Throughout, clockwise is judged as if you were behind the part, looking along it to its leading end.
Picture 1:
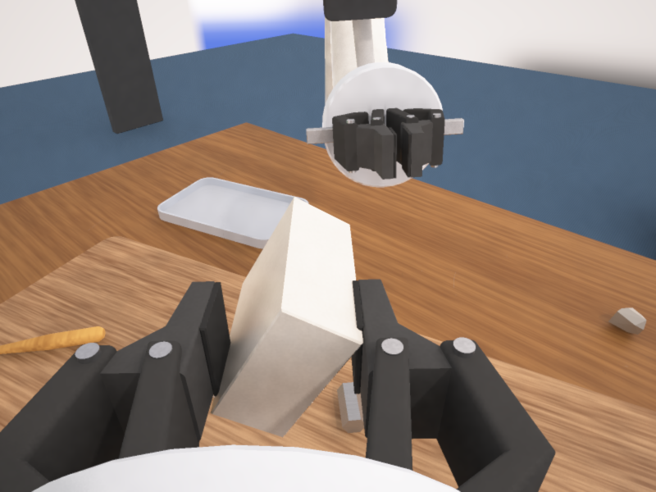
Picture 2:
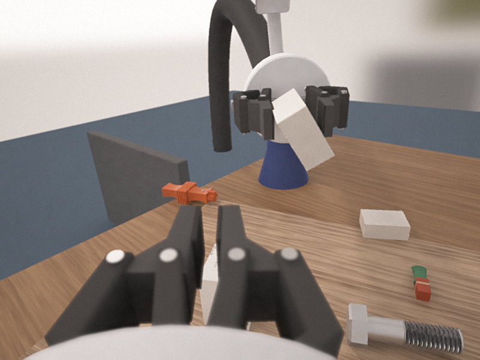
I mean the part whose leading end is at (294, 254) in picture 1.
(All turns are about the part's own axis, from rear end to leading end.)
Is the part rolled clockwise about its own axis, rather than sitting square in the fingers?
Yes
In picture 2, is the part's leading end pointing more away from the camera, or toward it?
Toward
